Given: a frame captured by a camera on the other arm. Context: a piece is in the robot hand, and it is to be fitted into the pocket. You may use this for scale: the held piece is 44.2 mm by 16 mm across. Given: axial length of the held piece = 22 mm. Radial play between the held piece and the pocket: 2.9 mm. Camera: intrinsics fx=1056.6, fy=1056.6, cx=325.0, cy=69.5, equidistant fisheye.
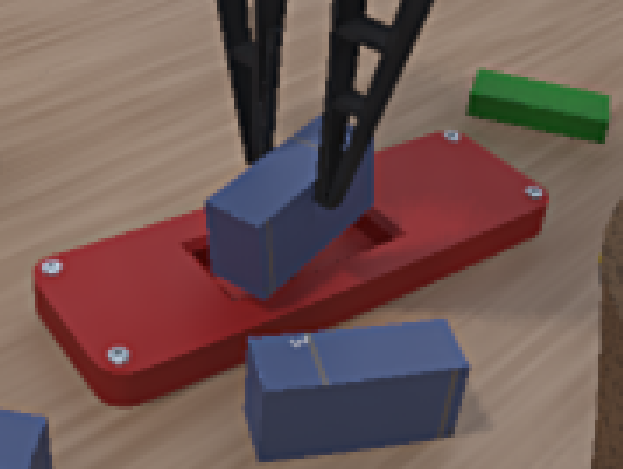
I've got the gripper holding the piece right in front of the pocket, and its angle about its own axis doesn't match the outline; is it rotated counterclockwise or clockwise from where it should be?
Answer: It's rotated 17° counterclockwise from where it should be.

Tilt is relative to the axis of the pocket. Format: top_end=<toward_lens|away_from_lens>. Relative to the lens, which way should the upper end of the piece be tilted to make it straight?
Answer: top_end=away_from_lens

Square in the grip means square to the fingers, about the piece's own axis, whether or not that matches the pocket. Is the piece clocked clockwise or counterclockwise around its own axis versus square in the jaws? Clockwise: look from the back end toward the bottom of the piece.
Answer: Counterclockwise

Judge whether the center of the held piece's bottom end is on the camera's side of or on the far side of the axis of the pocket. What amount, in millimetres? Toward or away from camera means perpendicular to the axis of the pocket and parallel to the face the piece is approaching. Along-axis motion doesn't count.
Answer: 7 mm to the camera's side

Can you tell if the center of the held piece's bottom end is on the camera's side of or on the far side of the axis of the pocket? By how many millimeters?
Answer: 7 mm to the camera's side

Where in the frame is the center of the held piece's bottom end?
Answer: (296, 238)

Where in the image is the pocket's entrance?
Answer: (296, 239)

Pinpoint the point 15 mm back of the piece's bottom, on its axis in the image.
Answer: (293, 190)

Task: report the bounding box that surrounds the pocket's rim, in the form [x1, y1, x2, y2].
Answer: [190, 191, 397, 294]

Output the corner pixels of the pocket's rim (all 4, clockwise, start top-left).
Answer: (190, 245), (347, 191), (397, 232), (236, 294)

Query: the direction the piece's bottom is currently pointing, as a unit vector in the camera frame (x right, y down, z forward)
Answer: [0.02, 0.86, 0.51]

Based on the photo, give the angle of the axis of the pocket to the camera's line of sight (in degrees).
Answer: 53

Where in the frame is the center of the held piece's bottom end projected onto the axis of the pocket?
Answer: (297, 221)

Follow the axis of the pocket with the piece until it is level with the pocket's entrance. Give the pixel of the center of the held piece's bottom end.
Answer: (294, 256)
